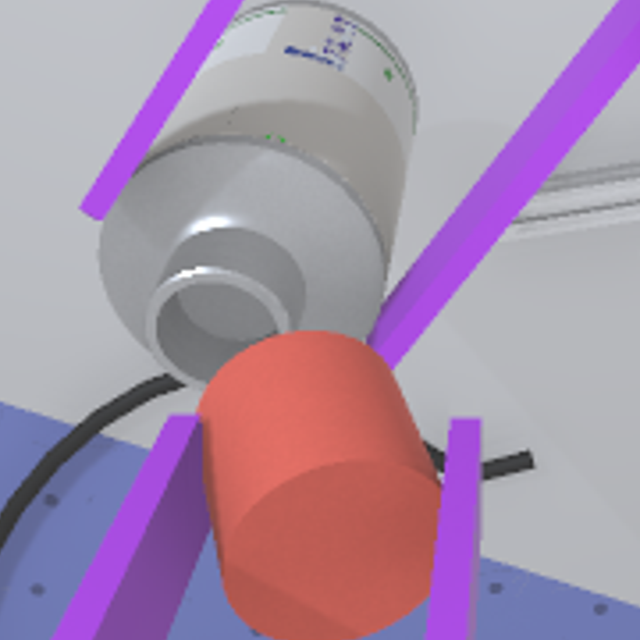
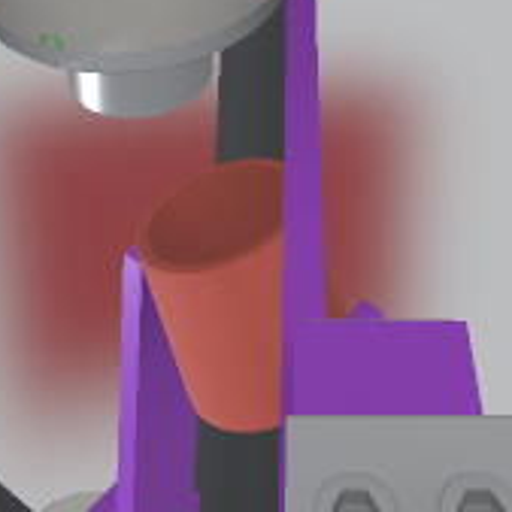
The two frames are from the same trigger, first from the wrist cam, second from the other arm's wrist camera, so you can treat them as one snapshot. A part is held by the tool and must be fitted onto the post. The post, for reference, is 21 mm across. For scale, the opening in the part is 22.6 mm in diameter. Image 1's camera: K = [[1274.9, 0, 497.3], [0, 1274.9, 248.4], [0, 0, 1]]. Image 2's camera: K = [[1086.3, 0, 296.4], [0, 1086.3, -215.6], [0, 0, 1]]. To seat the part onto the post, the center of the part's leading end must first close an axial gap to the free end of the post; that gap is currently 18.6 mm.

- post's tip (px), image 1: (217, 335)
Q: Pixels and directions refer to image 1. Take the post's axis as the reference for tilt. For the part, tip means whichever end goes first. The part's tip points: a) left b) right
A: a
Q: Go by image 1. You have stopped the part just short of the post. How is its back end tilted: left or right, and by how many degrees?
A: Right, 18°
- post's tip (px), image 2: (141, 70)
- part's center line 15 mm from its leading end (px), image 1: (322, 491)
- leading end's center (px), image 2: (221, 211)
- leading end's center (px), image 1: (299, 416)
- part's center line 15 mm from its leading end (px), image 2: (250, 298)
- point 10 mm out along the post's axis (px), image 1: (201, 376)
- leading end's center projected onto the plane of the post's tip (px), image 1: (320, 335)
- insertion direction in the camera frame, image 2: [0.00, -0.91, -0.40]
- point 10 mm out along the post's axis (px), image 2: (145, 124)
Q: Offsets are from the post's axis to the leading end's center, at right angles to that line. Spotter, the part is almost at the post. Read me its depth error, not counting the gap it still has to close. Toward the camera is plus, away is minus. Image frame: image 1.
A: +4.9 mm
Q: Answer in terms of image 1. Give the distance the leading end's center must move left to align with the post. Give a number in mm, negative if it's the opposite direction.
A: +13.5
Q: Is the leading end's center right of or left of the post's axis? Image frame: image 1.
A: right
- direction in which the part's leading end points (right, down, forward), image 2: [-0.27, -0.94, -0.21]
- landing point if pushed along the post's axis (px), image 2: (217, 110)
